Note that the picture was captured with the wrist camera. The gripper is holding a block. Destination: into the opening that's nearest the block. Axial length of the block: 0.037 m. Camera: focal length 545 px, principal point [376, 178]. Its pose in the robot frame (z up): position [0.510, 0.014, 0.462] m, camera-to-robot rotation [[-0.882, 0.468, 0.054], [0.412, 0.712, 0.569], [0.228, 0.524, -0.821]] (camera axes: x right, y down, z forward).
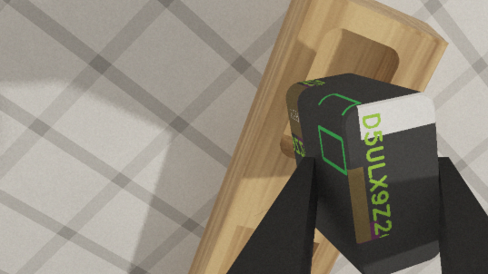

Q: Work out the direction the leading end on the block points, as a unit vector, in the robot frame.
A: [0.31, 0.11, -0.94]

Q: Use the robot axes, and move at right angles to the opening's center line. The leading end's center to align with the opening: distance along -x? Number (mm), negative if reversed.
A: 6.9

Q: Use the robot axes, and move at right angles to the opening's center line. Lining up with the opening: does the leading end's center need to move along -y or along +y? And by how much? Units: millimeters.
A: -y, 5.1 mm

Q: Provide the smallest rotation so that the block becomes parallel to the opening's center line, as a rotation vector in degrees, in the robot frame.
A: [-6, 18, 0]

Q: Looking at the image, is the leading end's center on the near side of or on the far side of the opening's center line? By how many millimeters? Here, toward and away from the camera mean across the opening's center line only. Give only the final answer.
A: Far side, 6.1 mm

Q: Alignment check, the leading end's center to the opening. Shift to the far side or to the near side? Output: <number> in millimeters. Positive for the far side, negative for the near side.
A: -6.1

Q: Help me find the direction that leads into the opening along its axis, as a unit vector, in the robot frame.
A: [0.00, 0.00, -1.00]

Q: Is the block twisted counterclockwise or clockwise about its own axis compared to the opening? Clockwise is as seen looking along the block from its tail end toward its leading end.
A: Counterclockwise

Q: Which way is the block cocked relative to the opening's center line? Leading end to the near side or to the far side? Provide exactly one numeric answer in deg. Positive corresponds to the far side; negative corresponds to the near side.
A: 9
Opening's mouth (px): [338, 104]
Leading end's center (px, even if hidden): [332, 149]
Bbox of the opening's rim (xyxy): [275, 22, 405, 173]
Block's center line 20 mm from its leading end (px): [363, 168]
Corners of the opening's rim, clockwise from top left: [329, 22], [405, 53], [346, 173], [275, 153]
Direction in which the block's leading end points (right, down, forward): [-0.44, -0.27, 0.85]
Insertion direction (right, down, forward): [-0.23, -0.52, 0.82]
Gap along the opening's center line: 11.8 mm
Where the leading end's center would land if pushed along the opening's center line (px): [325, 129]
